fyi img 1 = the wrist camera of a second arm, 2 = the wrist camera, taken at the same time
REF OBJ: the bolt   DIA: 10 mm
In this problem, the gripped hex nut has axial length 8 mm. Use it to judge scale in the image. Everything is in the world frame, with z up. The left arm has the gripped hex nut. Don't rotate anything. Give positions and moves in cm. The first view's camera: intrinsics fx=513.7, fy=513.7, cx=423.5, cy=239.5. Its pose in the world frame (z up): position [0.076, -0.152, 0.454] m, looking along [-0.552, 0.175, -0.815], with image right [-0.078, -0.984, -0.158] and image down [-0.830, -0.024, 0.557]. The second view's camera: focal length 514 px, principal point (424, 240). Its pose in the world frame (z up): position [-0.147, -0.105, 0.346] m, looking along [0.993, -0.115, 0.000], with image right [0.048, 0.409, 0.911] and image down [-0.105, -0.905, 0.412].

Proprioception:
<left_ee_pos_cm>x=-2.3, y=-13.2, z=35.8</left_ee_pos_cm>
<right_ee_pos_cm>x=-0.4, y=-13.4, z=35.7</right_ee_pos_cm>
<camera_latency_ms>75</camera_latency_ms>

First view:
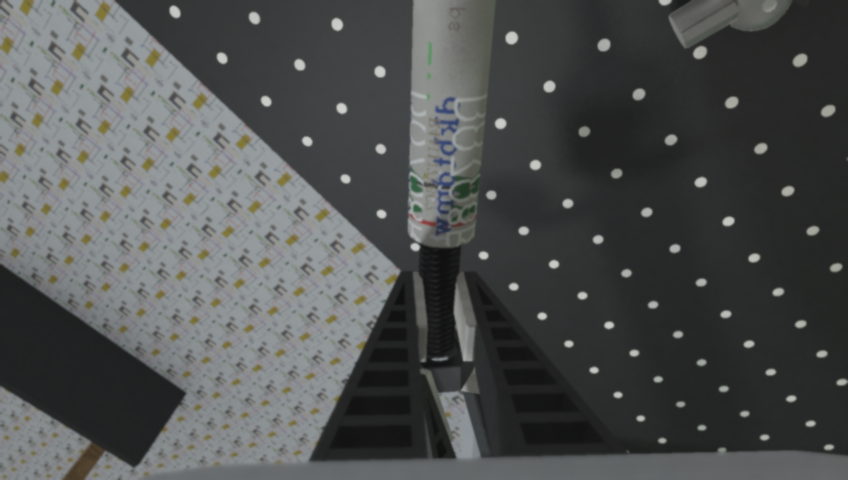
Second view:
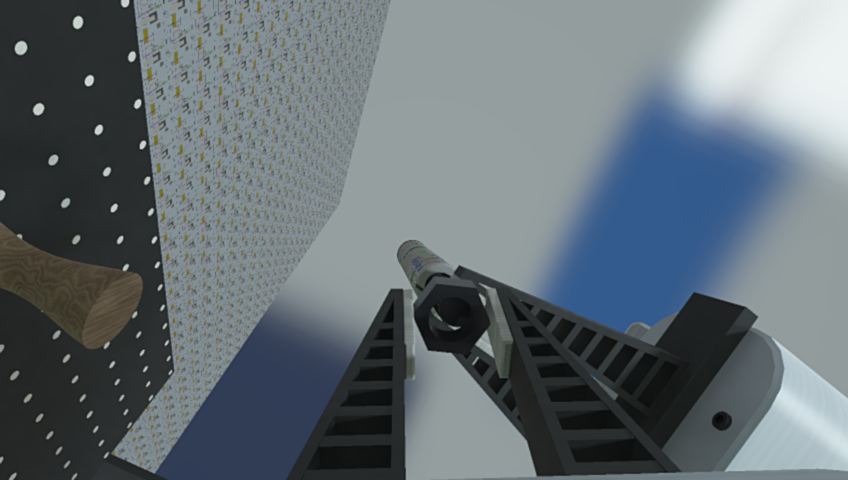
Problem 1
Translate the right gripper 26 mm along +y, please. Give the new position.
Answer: x=-0.4, y=-10.8, z=35.7
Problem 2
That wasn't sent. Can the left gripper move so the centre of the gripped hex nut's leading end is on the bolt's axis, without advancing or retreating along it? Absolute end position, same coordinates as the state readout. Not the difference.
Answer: x=-2.3, y=-13.1, z=36.0
